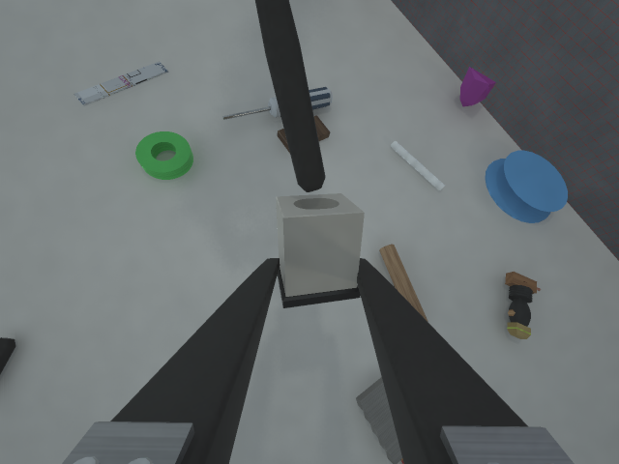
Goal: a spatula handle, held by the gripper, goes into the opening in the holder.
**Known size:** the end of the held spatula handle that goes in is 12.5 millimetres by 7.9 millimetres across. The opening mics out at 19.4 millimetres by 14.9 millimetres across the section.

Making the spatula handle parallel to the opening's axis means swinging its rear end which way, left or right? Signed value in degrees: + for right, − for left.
13
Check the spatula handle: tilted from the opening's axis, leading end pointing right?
yes
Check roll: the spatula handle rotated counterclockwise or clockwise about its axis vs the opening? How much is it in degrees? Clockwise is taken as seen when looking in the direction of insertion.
counterclockwise, 6°
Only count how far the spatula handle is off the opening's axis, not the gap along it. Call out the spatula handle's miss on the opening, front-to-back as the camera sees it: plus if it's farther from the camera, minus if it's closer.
+5.1 mm
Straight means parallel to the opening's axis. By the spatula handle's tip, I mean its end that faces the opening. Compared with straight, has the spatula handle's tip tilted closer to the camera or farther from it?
Farther from the camera.
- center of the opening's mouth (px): (316, 203)
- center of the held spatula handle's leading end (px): (313, 189)
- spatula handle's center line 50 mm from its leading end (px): (283, 52)
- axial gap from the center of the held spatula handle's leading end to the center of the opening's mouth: 0.48 cm
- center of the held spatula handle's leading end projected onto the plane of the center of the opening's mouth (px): (313, 199)
